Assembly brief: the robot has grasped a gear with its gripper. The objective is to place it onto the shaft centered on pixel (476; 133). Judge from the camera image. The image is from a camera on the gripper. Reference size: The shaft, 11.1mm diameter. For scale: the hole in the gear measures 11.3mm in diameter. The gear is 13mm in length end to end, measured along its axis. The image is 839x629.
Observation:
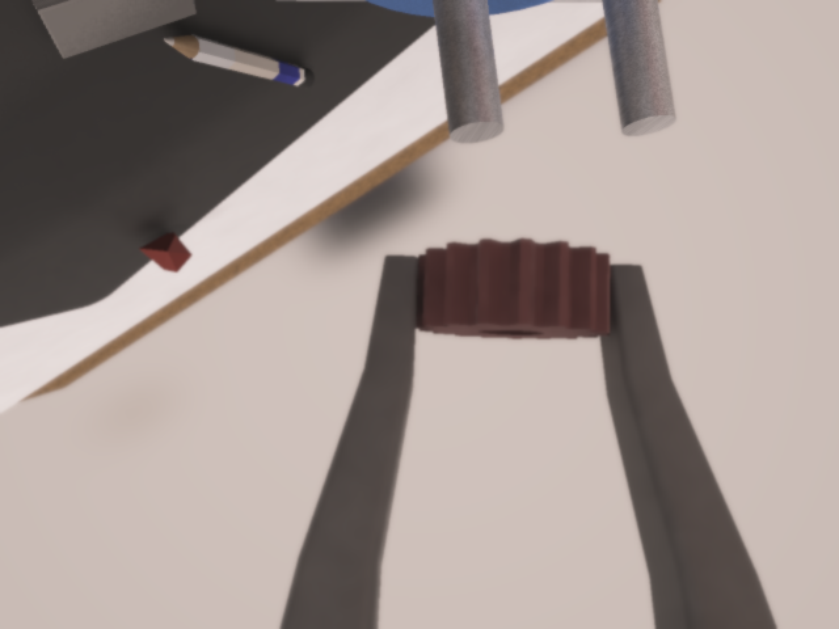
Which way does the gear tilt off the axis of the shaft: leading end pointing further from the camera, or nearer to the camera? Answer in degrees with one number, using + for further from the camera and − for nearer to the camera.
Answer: 3
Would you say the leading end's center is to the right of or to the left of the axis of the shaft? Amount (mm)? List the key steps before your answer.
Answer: Leading end at [512, 259], shaft at [476, 133]
Gap along the axis ≈ 28.6 mm
Pushed straight on, it lands at [491, 103]
Its miss has a component of 18.6 px to the right
Scale that way ≈ 5.31 px/mm
Offset = 18.6 / 5.31 = 3.5 mm
Answer: right, 3.5 mm
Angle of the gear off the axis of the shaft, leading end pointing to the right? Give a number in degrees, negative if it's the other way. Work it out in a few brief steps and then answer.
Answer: Leading end at [512, 259]
10 mm back along its center line: [511, 316]
If it were straight, that would be at [519, 316]
The difference has a component of 8.8 px to the left
At about 5.82 px/mm, that's 8.8 / 5.82 = 1.5 mm
Its rear end leans asin(1.5 / 10) = 9° that way, so its leading end points to the right
Answer: 9
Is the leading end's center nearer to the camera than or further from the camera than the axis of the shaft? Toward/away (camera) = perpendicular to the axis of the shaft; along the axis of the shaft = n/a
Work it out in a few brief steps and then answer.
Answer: Leading end at [512, 259], shaft at [476, 133]
Gap along the axis ≈ 28.6 mm
Pushed straight on, it lands at [491, 103]
Its miss has a component of 26.8 px nearer to the camera
Scale that way ≈ 2.03 px/mm
Offset = 26.8 / 2.03 = 13.2 mm
Answer: nearer
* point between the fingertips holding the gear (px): [509, 275]
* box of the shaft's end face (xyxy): [449, 121, 504, 143]
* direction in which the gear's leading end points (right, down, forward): [0.04, -0.99, 0.10]
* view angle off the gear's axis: 79 degrees
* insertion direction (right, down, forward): [-0.12, -0.99, 0.08]
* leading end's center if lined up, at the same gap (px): [494, 272]
